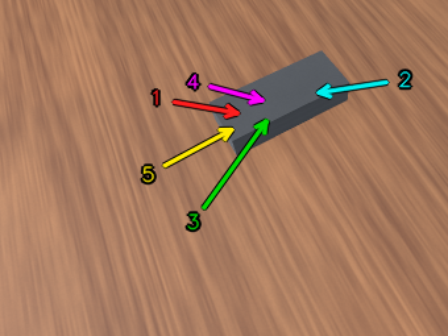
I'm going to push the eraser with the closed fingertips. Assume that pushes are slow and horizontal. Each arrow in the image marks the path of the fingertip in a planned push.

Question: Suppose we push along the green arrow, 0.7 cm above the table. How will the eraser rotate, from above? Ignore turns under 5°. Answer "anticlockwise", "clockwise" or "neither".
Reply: clockwise
